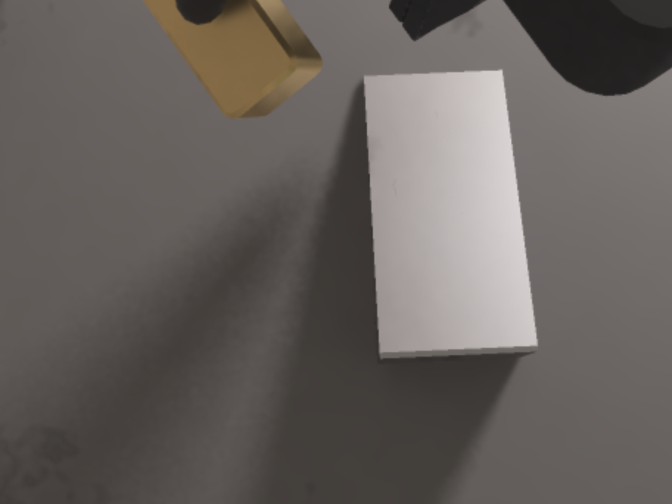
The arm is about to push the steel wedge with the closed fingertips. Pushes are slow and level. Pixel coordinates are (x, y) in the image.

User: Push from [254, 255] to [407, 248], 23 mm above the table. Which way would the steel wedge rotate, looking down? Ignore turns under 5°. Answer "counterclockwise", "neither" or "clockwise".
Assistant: neither
